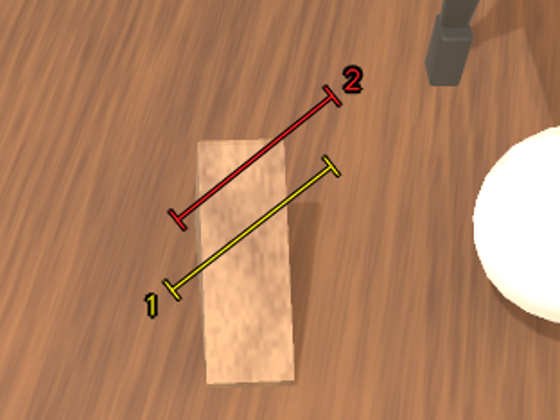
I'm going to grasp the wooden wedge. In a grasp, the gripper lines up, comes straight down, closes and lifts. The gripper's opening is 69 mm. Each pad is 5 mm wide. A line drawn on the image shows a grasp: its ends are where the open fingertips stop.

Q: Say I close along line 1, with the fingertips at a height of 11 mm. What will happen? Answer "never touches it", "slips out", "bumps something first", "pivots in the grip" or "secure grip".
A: secure grip
